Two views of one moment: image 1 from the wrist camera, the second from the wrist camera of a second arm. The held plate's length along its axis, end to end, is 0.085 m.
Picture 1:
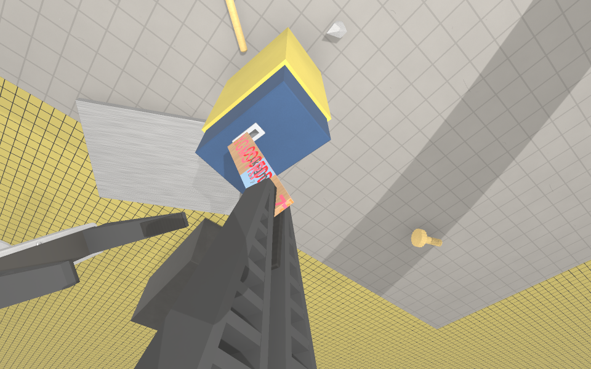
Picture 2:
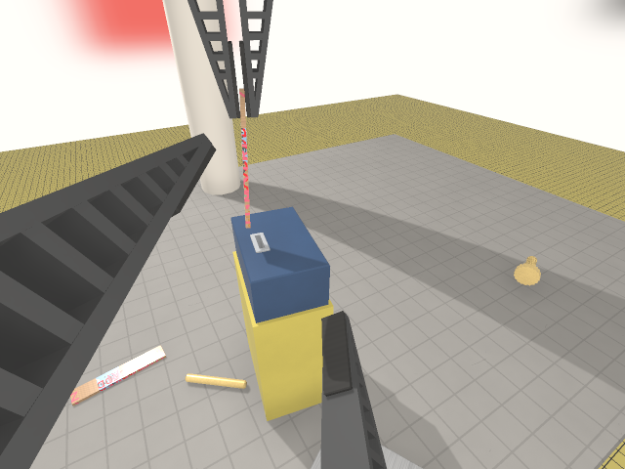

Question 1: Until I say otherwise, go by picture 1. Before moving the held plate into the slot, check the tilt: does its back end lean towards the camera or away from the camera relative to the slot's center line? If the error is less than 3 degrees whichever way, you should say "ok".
Towards

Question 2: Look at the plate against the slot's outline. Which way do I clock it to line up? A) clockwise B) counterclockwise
B

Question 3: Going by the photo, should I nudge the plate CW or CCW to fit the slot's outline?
Nudge it 8° CCW.

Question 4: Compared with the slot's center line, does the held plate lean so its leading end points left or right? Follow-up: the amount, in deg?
Left, 16 degrees

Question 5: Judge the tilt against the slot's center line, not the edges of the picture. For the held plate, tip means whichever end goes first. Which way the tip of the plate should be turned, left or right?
It should be turned to the right.

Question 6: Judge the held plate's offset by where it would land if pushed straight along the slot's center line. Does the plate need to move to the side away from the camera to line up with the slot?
Yes

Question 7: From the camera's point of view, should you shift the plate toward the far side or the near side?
The far side
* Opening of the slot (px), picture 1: x=248, y=137
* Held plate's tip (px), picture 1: x=238, y=140
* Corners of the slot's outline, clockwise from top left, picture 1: x=237, y=142, x=255, y=128, x=259, y=132, x=241, y=146
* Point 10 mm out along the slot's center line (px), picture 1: x=246, y=144
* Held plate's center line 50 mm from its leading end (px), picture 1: x=257, y=174
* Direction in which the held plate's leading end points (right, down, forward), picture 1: [-0.34, -0.48, 0.81]
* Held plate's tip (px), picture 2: x=247, y=225
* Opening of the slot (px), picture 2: x=259, y=241
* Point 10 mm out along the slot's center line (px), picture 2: x=258, y=229
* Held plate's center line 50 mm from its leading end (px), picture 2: x=244, y=150
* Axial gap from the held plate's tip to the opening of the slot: 14.6 mm
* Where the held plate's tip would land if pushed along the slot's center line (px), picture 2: x=250, y=243
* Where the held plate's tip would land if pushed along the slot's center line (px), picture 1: x=241, y=130

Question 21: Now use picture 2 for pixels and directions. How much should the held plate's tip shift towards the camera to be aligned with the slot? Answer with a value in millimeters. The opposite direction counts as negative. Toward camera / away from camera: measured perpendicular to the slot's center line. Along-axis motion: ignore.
-0.7

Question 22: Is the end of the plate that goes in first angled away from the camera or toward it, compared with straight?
toward

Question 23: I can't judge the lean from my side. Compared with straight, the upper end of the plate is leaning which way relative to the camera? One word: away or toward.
away
